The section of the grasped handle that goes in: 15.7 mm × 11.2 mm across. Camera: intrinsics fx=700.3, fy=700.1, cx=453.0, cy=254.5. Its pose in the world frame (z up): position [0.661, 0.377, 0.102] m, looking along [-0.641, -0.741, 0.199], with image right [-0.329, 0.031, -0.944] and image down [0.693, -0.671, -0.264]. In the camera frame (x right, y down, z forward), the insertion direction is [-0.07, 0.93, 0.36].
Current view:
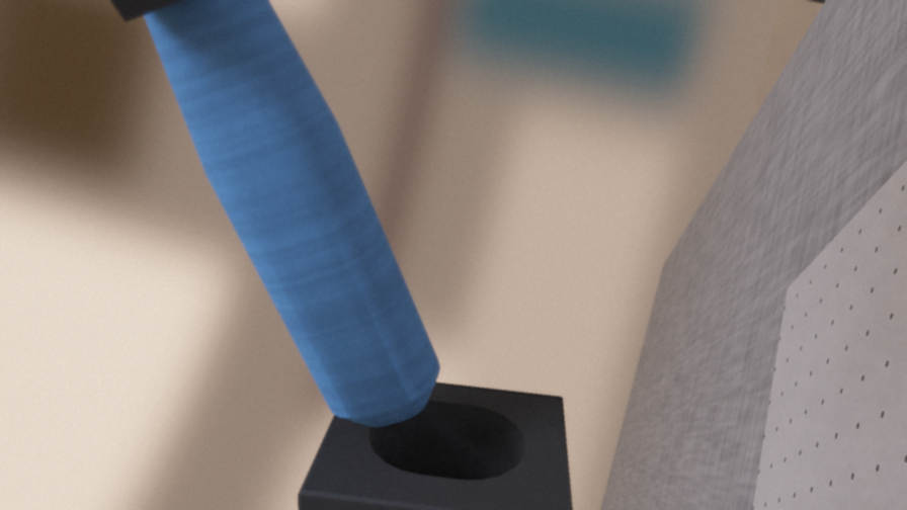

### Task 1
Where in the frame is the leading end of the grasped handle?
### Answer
[394, 406]
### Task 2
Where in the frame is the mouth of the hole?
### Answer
[447, 437]
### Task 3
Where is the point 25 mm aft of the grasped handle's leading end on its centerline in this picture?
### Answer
[319, 247]
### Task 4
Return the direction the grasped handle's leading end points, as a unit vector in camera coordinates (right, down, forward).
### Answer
[0.32, 0.85, 0.42]
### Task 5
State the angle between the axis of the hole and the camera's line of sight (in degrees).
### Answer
54
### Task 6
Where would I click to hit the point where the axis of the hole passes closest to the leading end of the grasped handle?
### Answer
[449, 411]
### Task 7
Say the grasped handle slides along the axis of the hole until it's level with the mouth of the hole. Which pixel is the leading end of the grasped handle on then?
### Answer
[393, 432]
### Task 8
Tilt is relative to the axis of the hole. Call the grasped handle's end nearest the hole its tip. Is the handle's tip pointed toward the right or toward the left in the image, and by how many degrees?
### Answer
Toward the right, 23°
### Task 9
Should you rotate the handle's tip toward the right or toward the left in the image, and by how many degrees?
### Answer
Toward the left, 23°
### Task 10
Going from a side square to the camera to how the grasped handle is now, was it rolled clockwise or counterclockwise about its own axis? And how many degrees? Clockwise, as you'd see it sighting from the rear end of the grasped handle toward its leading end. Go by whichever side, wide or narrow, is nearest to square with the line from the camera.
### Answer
20° clockwise
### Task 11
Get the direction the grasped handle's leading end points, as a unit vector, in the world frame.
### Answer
[0.21, -0.87, -0.44]
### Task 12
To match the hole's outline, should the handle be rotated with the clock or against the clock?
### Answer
with
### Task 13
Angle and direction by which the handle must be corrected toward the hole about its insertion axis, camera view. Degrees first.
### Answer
5° clockwise
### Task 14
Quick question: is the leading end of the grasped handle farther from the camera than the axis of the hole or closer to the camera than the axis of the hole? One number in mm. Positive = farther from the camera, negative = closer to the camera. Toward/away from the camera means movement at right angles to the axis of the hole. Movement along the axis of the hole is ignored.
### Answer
0.3
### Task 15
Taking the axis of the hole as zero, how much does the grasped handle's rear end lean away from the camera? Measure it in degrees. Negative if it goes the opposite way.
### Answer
-6
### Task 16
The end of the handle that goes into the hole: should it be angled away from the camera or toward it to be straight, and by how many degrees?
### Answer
Toward the camera, 6°
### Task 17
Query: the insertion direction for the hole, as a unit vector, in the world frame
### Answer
[0.44, -0.89, -0.11]
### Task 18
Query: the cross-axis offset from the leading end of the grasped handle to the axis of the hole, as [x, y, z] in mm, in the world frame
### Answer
[-1.9, -0.1, -7.0]
